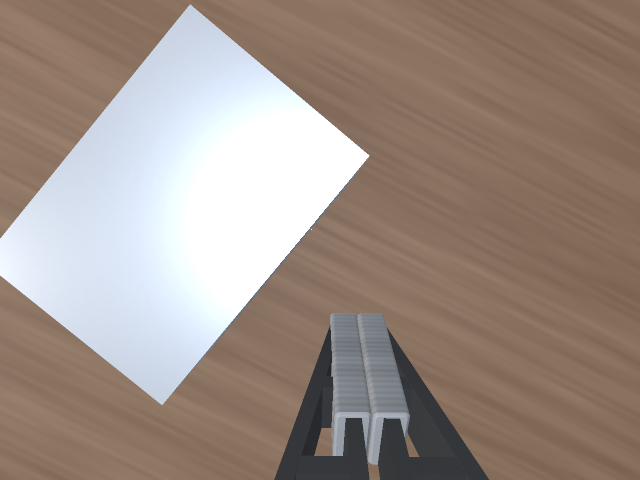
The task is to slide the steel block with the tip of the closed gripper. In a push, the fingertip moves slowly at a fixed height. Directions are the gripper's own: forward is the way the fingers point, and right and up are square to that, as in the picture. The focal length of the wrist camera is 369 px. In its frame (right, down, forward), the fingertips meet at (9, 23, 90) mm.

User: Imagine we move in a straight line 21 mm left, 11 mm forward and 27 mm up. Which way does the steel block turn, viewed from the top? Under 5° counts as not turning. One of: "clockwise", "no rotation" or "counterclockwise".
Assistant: counterclockwise

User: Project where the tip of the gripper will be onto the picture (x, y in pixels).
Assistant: (271, 214)

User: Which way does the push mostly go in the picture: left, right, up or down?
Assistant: up

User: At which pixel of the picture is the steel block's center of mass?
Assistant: (214, 213)

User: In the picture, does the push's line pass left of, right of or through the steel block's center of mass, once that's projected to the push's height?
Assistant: Right of it

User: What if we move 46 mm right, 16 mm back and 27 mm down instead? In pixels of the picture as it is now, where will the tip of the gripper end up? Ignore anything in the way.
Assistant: (546, 469)
